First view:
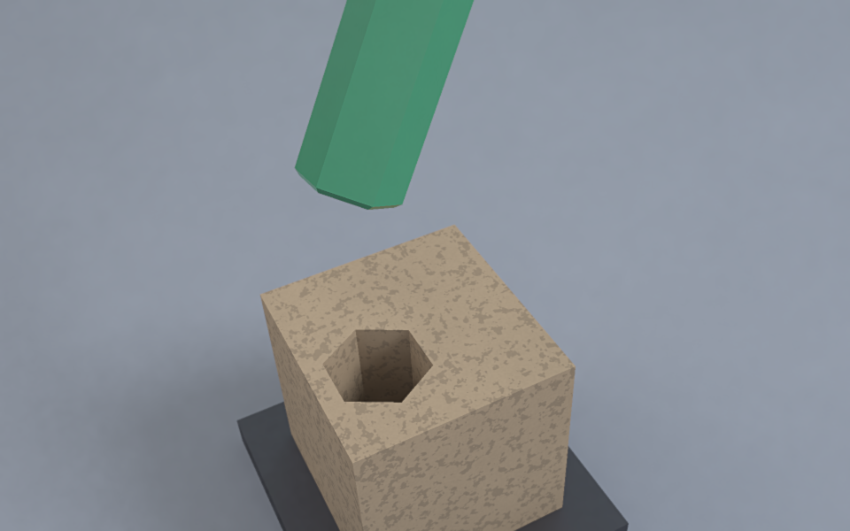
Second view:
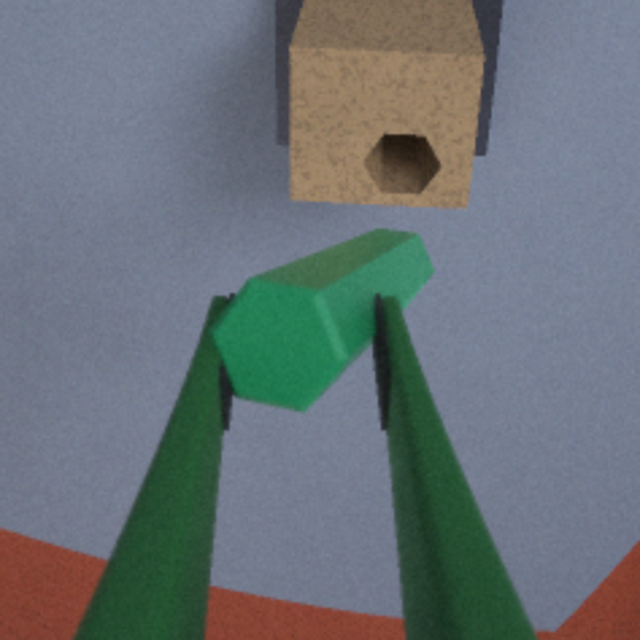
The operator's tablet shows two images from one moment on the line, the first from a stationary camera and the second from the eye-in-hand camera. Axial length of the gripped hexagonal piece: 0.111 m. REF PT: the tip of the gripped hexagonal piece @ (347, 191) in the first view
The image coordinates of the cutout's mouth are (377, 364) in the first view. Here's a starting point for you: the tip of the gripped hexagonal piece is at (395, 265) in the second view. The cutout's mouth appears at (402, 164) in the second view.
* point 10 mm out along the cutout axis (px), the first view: (374, 336)
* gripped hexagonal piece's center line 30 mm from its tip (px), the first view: (393, 52)
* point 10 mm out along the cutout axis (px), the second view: (402, 180)
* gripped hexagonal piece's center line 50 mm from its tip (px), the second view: (357, 291)
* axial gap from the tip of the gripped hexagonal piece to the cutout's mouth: 0.0530 m
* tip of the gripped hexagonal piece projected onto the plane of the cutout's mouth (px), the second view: (397, 168)
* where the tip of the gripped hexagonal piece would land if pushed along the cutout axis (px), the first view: (368, 362)

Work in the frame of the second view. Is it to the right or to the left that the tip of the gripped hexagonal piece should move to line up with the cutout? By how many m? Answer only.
right, 0.0017 m

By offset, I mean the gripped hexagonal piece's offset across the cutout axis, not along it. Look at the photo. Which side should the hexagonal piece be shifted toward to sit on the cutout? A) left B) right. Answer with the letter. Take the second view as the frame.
B

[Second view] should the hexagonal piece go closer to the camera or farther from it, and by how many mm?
closer to the camera, 1.6 mm

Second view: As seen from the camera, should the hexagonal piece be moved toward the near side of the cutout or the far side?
near

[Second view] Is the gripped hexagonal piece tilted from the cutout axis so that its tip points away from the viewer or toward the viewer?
away

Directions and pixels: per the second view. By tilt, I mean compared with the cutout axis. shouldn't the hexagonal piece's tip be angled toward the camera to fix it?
yes

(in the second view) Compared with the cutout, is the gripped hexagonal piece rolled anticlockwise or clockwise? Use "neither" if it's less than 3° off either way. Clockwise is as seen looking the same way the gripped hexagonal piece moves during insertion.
neither

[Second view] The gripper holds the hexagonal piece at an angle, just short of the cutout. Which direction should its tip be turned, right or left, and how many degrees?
Left, 9 degrees
